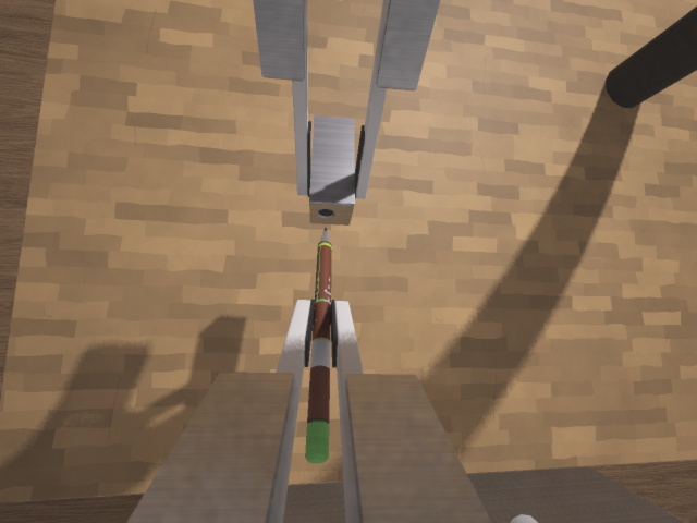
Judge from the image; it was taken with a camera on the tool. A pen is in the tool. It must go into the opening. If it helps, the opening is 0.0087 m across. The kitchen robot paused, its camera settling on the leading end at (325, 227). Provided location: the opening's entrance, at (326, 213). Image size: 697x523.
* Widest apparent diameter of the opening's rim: 15 px
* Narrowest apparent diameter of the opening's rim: 7 px
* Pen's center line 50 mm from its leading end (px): (322, 299)
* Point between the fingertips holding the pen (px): (322, 309)
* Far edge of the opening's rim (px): (325, 217)
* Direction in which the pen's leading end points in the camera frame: [-0.03, -0.71, 0.71]
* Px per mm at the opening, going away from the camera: 0.9
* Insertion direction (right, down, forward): [0.01, -0.94, 0.35]
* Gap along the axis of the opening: 9 mm
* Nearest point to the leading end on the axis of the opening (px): (325, 227)
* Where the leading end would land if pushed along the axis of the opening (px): (326, 213)
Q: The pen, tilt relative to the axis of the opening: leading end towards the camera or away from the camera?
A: Away
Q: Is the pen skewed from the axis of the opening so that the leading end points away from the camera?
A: Yes
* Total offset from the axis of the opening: 0 mm
